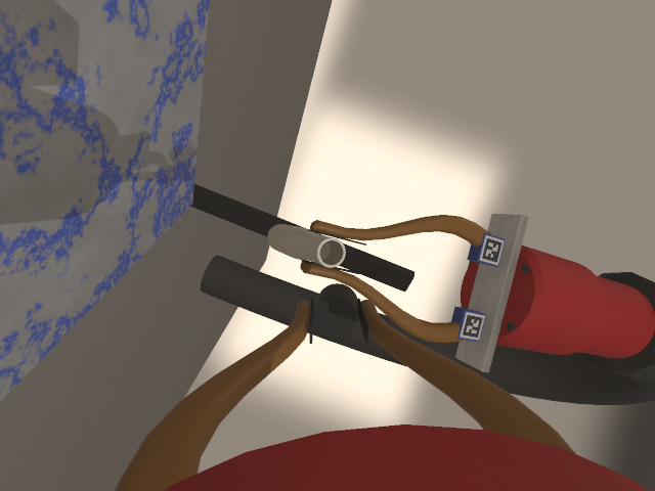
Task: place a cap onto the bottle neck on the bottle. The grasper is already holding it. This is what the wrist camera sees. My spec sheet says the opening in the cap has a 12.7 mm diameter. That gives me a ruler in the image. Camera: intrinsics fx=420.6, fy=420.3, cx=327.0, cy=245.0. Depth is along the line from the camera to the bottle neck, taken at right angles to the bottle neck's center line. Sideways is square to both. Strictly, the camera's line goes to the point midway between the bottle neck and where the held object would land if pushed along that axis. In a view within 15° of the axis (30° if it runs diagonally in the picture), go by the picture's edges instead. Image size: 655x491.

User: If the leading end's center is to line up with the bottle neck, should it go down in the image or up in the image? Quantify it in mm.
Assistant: Up, 17.2 mm
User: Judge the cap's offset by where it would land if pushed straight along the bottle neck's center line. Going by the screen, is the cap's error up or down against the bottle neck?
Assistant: The error is down on the screen.
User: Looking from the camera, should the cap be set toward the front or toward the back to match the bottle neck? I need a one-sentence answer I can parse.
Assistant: It should be set toward the front.
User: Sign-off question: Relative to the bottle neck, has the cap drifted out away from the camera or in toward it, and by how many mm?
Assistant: Out away from the camera, 9.1 mm
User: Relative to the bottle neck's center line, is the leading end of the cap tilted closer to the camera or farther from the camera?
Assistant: Farther
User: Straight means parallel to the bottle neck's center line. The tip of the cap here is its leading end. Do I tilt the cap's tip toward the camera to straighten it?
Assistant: Yes.
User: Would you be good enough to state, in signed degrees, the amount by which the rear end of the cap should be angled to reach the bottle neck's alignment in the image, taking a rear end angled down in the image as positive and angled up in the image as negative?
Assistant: -15.8°
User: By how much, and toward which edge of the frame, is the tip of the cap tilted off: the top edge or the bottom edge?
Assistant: 15.8° toward the top edge
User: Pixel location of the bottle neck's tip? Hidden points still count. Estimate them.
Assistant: [331, 252]
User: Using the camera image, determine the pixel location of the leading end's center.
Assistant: [337, 303]
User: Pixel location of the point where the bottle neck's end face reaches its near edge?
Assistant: [318, 246]
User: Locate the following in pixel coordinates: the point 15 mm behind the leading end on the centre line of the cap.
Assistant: [335, 316]
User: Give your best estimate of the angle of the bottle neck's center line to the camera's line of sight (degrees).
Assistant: 19.8 deg
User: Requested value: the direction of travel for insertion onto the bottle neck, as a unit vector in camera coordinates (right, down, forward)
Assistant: [-0.32, -0.08, 0.95]
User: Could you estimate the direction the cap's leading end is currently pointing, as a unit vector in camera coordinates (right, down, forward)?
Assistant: [0.08, -0.20, 0.98]
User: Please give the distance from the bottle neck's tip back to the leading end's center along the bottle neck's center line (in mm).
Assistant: 5.6 mm
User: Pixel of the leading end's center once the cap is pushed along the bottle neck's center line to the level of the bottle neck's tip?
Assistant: [333, 300]
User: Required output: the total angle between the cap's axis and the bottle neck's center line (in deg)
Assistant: 23.9 deg
